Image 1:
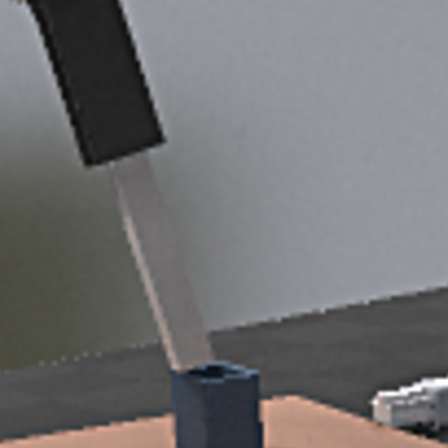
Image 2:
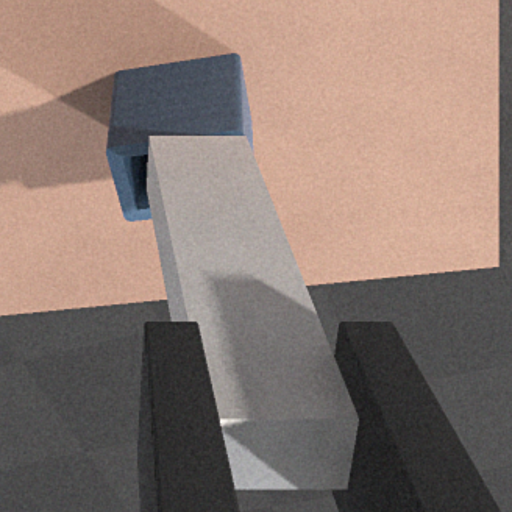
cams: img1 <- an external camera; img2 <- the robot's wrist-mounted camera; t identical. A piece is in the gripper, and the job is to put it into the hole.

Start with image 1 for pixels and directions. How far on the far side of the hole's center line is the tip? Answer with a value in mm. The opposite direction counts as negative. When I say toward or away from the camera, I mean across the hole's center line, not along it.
1.1

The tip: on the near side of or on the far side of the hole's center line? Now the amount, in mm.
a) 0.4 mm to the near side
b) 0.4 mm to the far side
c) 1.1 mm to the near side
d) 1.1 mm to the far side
d

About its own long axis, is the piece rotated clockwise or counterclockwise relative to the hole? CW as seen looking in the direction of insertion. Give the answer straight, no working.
Clockwise

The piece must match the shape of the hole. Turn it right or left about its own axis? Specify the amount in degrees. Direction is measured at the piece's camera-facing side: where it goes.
14° right

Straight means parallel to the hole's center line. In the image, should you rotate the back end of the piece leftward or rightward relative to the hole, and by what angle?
Rightward, 14°

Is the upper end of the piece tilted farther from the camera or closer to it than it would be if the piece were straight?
farther

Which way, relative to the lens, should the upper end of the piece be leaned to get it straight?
Toward the lens

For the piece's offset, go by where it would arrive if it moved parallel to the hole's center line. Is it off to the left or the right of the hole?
left
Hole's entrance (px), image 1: (214, 371)
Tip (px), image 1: (193, 364)
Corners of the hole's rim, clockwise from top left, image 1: (180, 370), (219, 364), (248, 373), (208, 379)
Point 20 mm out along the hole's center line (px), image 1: (209, 304)
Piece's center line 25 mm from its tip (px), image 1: (166, 283)
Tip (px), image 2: (195, 162)
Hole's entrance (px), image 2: (181, 177)
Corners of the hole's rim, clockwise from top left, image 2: (122, 157), (229, 143), (240, 197), (136, 210)
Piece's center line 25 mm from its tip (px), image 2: (216, 233)
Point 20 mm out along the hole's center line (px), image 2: (179, 255)
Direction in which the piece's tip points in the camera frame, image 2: [0.00, -0.46, 0.89]
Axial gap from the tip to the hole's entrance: 2.3 mm
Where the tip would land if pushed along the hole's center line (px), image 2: (195, 154)
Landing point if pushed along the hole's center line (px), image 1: (193, 372)

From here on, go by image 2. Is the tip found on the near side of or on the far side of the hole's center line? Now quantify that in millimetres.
5.4 mm to the near side
